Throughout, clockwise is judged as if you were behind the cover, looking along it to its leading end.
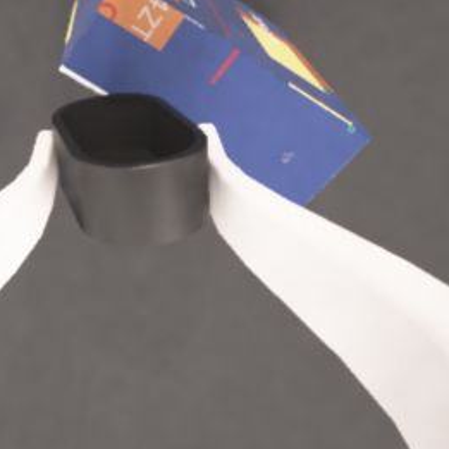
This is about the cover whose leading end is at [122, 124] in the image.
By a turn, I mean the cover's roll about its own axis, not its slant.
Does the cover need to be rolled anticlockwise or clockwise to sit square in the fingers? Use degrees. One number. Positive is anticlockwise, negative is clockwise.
+16.0
